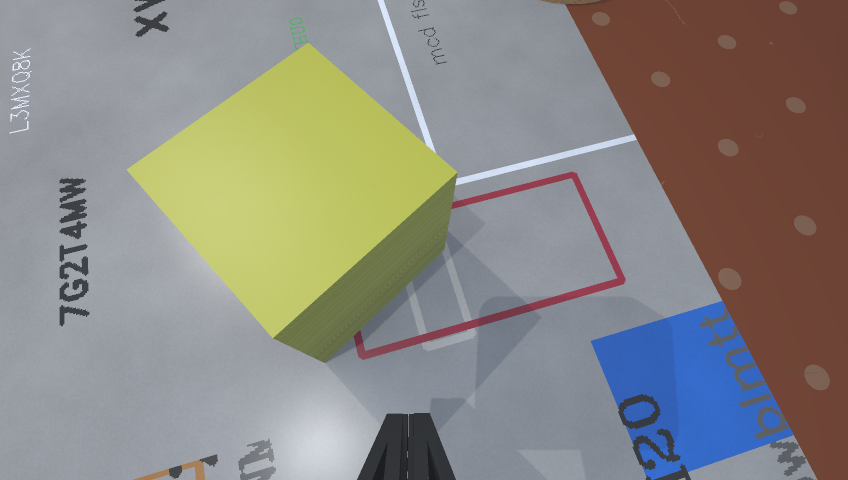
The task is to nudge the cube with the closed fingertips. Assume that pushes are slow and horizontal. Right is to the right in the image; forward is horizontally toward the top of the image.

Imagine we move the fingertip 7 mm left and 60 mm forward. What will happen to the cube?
It slides, and turns counterclockwise by about 20° (seen from above).
